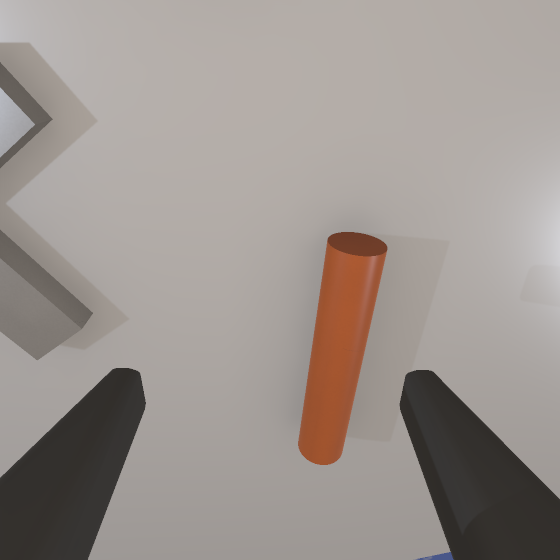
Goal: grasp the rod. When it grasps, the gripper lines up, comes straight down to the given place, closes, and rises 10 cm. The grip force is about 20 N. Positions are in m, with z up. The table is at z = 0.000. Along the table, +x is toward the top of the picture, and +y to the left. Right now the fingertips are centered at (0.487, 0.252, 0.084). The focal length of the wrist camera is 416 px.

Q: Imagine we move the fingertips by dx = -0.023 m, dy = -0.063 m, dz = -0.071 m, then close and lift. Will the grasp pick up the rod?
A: No

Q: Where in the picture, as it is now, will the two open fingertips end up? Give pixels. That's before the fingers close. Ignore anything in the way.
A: (350, 309) and (499, 311)

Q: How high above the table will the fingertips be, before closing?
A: 0.014 m
